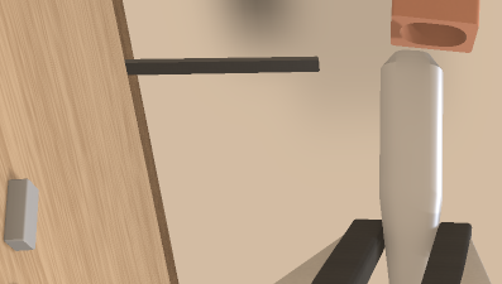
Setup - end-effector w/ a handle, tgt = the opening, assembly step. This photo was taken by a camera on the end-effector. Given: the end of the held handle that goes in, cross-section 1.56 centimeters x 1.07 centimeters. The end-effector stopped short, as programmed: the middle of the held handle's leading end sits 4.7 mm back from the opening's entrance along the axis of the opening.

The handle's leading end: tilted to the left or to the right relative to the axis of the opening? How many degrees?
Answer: Left, 3°

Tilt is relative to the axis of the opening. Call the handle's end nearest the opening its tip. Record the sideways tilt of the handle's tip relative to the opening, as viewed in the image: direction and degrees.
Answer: Left, 3°

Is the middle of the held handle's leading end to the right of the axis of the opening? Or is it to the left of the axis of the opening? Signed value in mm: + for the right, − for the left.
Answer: -5.0

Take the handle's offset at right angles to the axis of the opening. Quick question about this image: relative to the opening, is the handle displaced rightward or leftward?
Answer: It's displaced leftward.

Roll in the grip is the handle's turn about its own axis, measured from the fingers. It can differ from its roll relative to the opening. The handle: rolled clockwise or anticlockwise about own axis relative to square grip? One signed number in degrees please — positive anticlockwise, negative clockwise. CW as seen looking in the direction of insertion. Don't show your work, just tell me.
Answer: -10

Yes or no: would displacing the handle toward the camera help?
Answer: Yes

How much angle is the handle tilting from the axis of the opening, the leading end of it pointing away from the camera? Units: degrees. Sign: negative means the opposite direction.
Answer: 0

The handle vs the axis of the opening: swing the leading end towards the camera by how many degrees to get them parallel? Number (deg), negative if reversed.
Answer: 0
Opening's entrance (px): (433, 35)
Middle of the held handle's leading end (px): (412, 55)
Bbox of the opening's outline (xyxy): [400, 22, 466, 46]
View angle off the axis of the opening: 64°
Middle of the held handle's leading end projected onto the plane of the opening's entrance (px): (412, 37)
